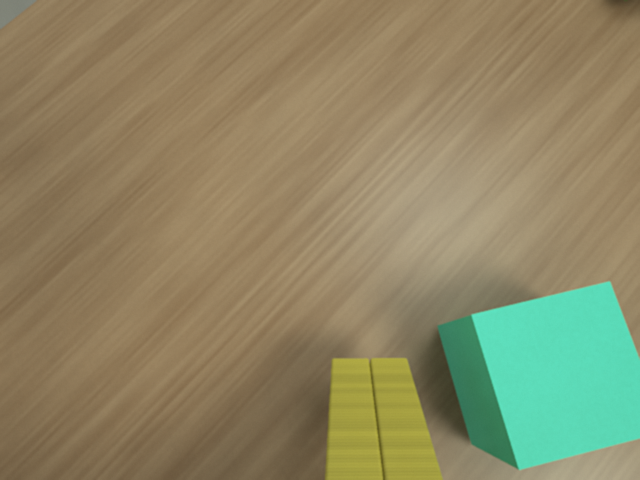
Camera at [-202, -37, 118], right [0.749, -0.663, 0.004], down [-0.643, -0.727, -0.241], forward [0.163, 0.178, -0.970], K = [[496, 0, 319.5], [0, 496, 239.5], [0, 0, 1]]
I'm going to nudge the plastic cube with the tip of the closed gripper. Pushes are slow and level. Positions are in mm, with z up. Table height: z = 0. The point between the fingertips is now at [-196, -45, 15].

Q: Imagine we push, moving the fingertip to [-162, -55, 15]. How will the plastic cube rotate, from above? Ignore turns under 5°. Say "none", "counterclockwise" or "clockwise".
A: clockwise
